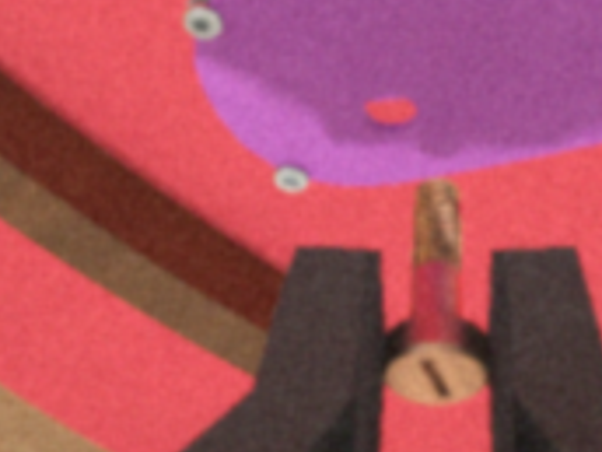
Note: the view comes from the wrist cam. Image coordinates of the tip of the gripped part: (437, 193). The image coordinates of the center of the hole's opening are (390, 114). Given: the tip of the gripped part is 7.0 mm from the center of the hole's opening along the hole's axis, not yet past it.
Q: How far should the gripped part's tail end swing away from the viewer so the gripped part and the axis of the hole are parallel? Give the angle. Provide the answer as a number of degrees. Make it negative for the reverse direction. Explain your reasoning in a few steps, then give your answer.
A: If it were straight, the gripped part would be seen about 50° from end-on
It's seen about 44° from end-on
Its tail end leans 50 - 44 = 6° toward the viewer, so its tip points away from the viewer
Final answer: 6
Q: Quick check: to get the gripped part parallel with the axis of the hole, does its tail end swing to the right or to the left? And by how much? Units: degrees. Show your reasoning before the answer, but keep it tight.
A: Tip at (437, 193)
20 mm back along its center line: (436, 312)
If it were straight, that would be at (432, 322)
The difference has a component of 2.6 px to the right
At about 8.99 px/mm, that's 2.6 / 8.99 = 0.3 mm
Its tail end leans asin(0.3 / 20) = 1° that way, so its tip points to the left
Final answer: 1° left
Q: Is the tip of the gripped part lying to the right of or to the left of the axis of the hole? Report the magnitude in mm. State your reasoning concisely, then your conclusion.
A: Tip at (437, 193), hole at (390, 114)
Gap along the axis ≈ 7.0 mm
Pushed straight in, it lands at (438, 154)
Its miss has a component of 50.8 px to the right
Scale that way ≈ 7.78 px/mm
Offset = 50.8 / 7.78 = 6.5 mm
Final answer: 6.5 mm right
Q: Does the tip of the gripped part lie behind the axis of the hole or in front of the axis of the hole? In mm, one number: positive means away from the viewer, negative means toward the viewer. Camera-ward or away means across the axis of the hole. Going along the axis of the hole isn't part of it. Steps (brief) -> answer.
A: Tip at (437, 193), hole at (390, 114)
Gap along the axis ≈ 7.0 mm
Pushed straight in, it lands at (438, 154)
Its miss has a component of 36.8 px away from the viewer
Scale that way ≈ 5.23 px/mm
Offset = 36.8 / 5.23 = 7.0 mm
Final answer: 7.0
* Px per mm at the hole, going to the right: 7.9
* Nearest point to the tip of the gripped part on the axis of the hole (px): (386, 153)
